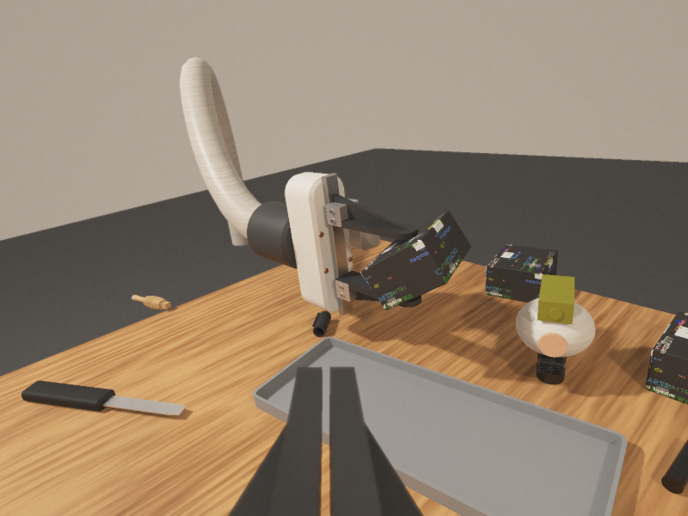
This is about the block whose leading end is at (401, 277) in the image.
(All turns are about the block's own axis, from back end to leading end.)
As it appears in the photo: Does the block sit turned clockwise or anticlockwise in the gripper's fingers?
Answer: Anticlockwise
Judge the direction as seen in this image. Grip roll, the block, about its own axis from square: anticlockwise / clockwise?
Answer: Anticlockwise
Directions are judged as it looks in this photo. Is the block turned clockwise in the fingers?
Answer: No
